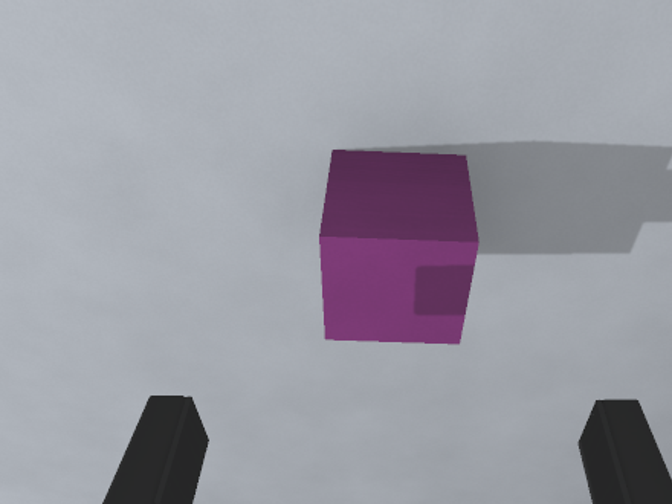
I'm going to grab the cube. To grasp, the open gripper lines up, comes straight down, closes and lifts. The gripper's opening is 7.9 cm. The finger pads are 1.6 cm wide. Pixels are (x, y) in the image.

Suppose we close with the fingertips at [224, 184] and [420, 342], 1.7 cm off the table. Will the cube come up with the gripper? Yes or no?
No
